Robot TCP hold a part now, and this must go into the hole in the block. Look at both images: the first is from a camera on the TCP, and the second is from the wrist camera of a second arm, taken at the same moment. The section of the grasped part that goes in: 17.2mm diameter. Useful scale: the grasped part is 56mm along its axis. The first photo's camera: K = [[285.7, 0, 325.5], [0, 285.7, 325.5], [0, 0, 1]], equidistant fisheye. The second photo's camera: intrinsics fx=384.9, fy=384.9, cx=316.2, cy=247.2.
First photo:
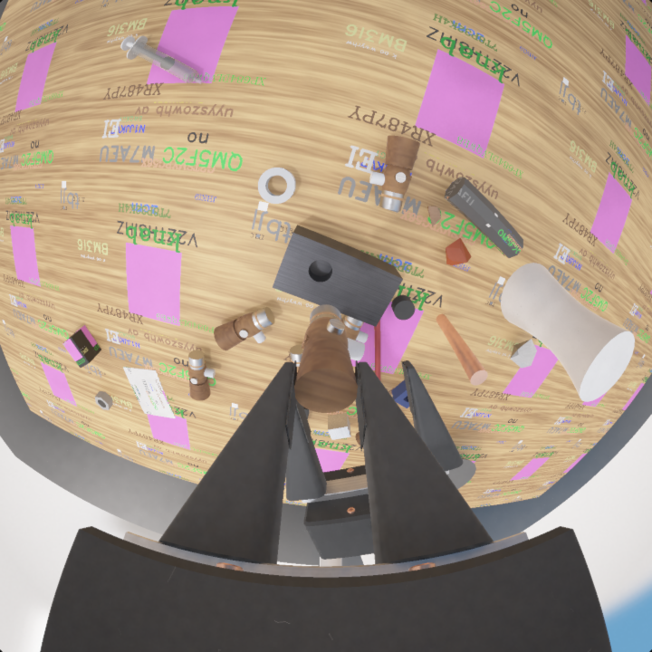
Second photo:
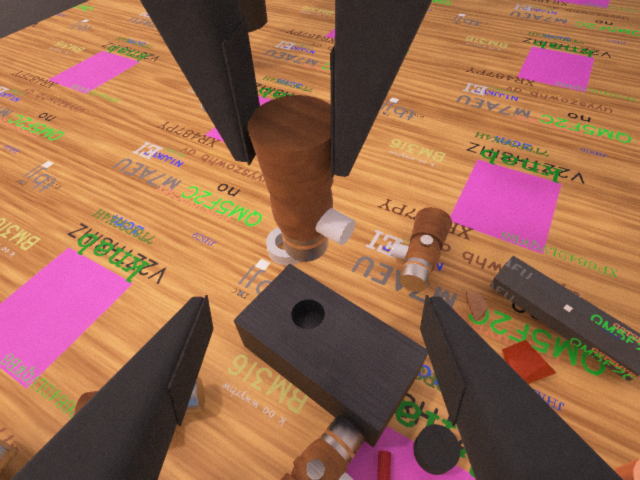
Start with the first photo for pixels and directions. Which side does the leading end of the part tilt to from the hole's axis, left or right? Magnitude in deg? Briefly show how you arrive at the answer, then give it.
Leading end at (325, 317)
50 mm back along its center line: (325, 382)
If it were straight, that would be at (325, 378)
The difference has a component of 0.6 px right
At about 2.51 px/mm, that's 0.6 / 2.51 = 0.2 mm
Its rear end leans asin(0.2 / 50) = 0° that way
So: 0°

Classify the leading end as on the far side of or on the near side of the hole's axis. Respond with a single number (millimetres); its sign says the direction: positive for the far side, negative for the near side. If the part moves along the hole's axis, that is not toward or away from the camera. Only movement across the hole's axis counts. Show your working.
The first photo: leading end at (325, 317), hole at (320, 271)
The second photo: leading end at (306, 244), hole at (308, 313)
Let g be the gap along the axis, d the offset away from the first photo's camera, and s the offset to the right in the first photo
s ≈ 4.0 mm
In the first photo it looks 25.0 mm out along the axis: 0.33 g + 0.94 d - 0.03 s = 25.0
In the second photo it looks 26.4 mm out along the axis: 0.49 g - 0.81 d - 0.33 s = 26.4
Solving: g = 63.8 mm, d = 4.3 mm
So: 4.3

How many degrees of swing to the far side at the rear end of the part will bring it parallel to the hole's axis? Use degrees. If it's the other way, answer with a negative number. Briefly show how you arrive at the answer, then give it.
If it were straight, the part would be seen about 29° from end-on
It's seen about 31° from end-on
Its rear end leans 31 - 29 = 2° to the far side, so its leading end points to the near side
So: -2
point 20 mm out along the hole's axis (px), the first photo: (319, 280)
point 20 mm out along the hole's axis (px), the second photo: (305, 293)
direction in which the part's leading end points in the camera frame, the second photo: [0.04, 0.59, 0.80]
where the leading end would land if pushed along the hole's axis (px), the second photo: (313, 322)
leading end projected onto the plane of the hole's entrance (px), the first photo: (325, 276)
